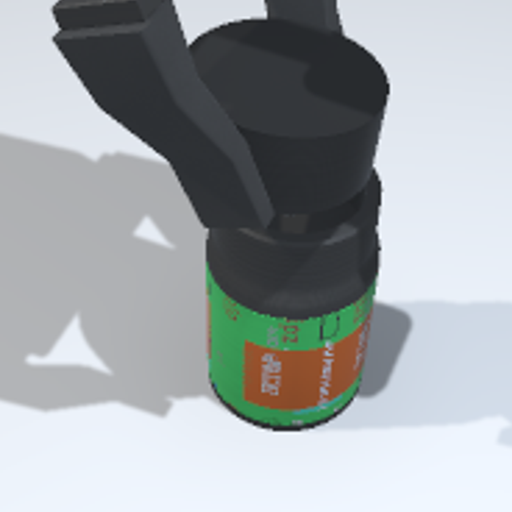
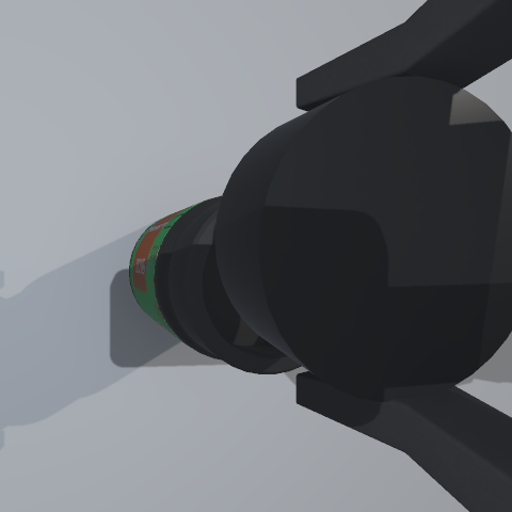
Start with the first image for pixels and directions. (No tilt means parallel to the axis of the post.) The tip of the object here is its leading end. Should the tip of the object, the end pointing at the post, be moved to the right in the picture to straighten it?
Yes
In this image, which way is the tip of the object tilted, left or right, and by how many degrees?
Left, 4.6 degrees
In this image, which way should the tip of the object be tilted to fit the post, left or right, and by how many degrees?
Right, 4.6 degrees
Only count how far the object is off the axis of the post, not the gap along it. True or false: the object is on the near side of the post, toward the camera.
True
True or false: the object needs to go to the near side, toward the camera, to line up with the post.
False
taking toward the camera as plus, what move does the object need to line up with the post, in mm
-9.0 mm
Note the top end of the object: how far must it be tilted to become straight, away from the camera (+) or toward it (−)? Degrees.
-3.4°
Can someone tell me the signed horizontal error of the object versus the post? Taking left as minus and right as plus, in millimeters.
-6.9 mm
